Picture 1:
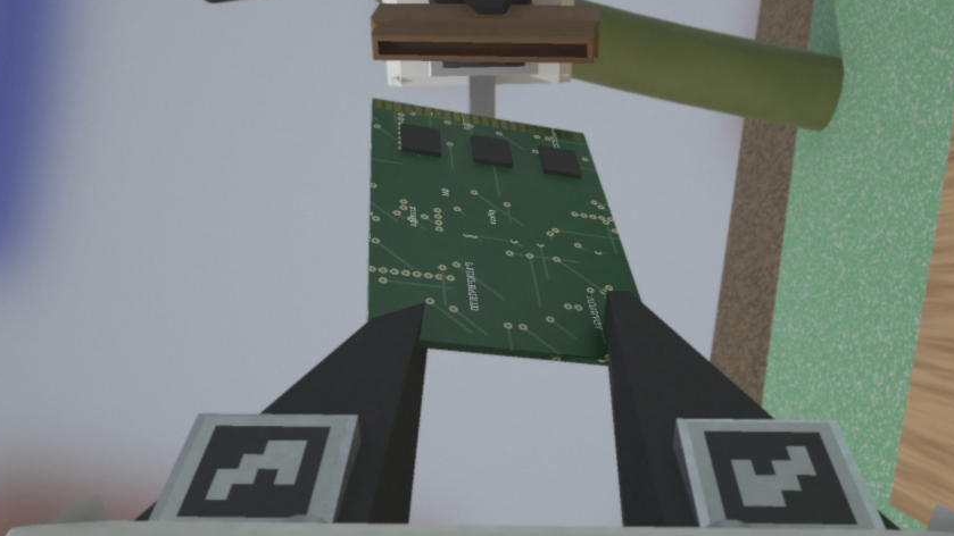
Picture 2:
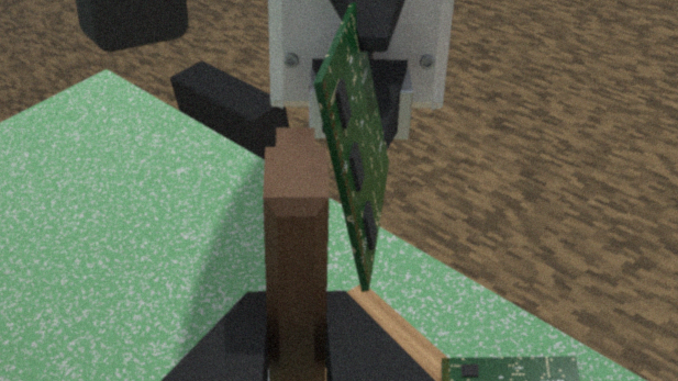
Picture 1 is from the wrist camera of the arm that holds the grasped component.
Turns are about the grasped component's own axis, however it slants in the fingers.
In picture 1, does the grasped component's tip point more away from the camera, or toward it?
Away
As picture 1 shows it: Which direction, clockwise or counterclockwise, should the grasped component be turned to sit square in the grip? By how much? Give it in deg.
Counterclockwise, 14.4 deg
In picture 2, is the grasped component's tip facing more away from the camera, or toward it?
Toward
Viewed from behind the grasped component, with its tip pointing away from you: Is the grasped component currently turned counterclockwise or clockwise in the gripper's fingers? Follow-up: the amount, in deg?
Clockwise, 14.4 deg
